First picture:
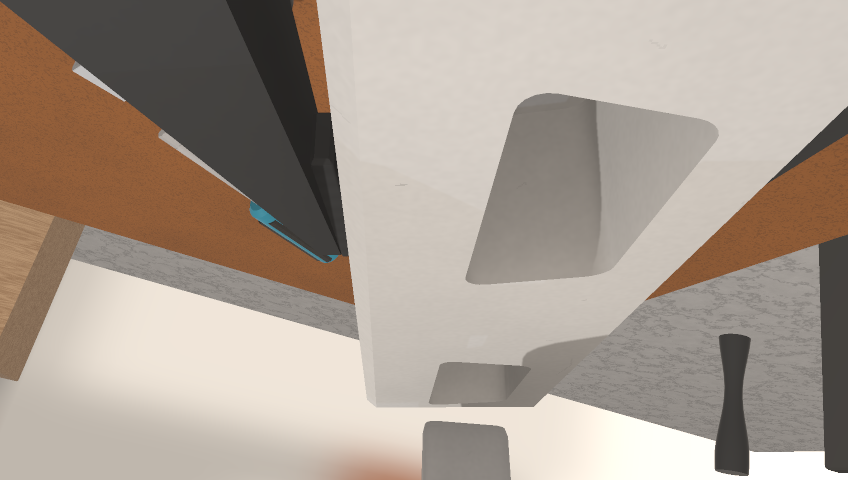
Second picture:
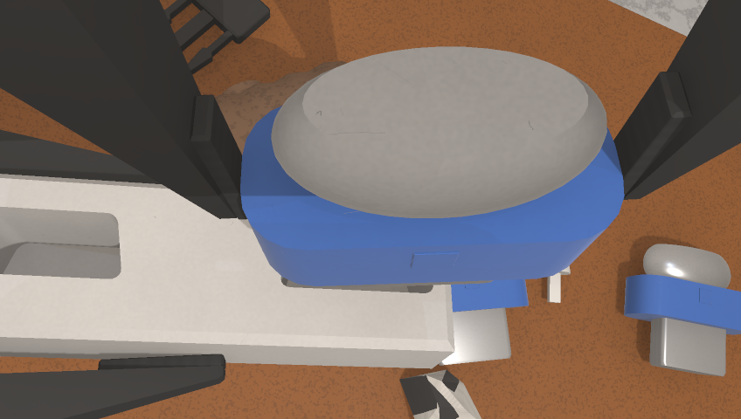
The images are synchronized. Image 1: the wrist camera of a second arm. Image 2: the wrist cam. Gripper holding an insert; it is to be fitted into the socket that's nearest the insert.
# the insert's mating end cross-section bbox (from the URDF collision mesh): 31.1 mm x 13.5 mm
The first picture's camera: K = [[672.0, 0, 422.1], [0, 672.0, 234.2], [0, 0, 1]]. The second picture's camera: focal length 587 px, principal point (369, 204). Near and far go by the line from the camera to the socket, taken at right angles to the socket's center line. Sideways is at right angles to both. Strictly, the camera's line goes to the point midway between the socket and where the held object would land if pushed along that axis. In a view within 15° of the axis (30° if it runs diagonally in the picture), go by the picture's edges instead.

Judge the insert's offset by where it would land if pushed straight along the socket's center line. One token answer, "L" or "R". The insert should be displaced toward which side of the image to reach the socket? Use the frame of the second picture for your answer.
L
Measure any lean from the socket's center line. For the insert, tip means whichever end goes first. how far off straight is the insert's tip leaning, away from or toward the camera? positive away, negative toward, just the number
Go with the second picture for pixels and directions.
+4°
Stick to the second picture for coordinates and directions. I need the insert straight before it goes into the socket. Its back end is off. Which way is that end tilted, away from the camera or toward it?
Toward the camera.
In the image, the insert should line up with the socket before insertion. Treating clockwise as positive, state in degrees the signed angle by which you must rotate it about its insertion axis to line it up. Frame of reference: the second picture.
+2°
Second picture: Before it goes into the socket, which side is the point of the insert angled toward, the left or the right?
It's angled toward the right.
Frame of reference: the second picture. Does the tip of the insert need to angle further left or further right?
Further left
